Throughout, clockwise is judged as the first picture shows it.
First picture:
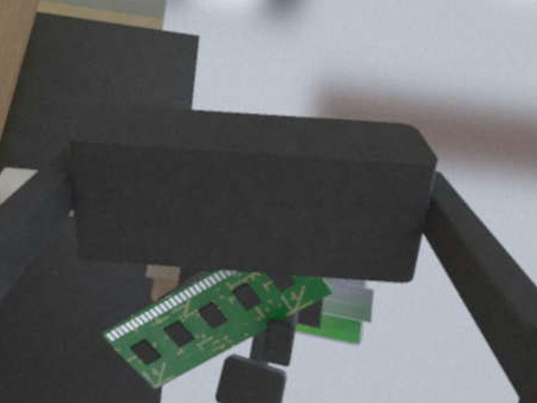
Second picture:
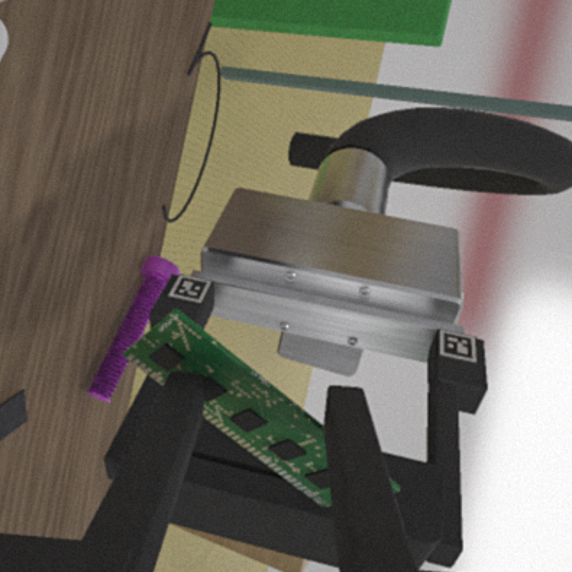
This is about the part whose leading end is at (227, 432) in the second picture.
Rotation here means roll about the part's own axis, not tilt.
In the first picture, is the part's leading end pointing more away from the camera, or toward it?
toward
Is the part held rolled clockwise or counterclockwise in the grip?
counterclockwise
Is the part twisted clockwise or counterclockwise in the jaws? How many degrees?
21° counterclockwise
